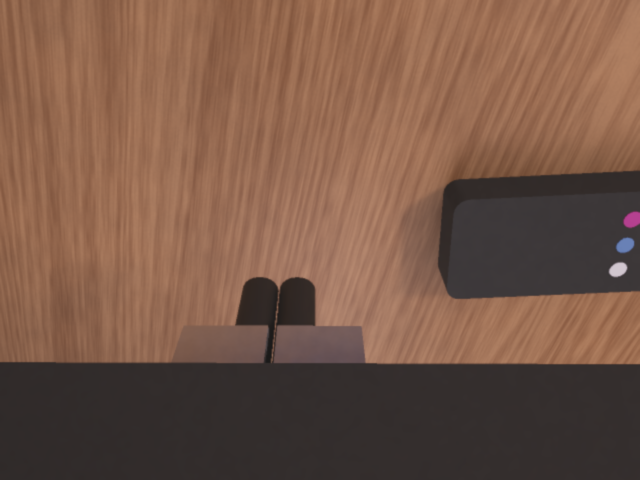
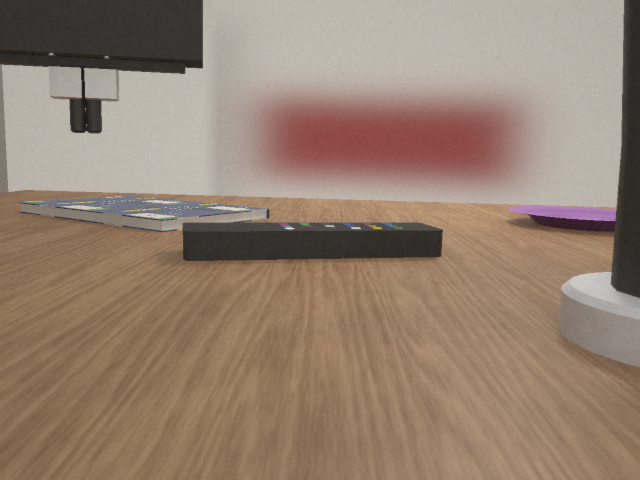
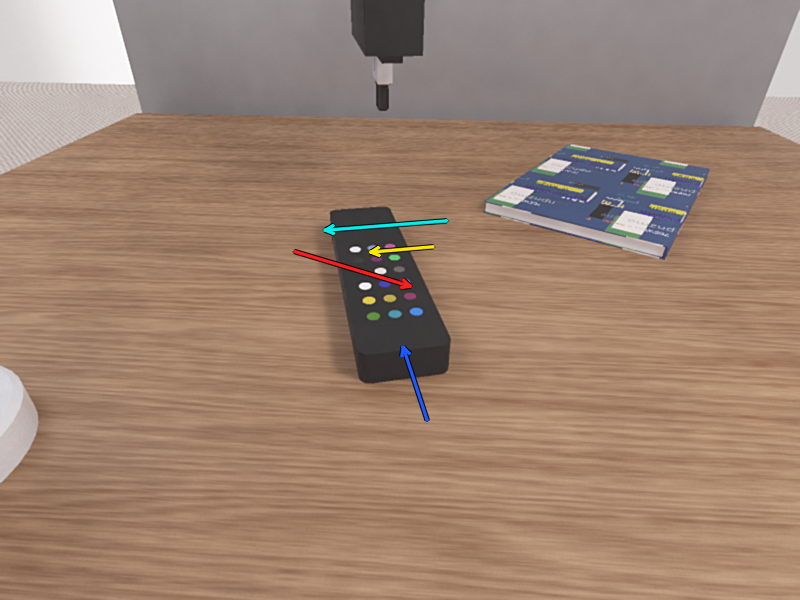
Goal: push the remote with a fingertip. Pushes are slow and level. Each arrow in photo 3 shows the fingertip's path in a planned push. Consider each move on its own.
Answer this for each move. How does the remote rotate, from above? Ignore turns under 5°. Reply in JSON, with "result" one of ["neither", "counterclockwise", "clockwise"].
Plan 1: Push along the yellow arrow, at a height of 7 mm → {"result": "counterclockwise"}
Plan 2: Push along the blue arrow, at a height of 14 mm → {"result": "neither"}
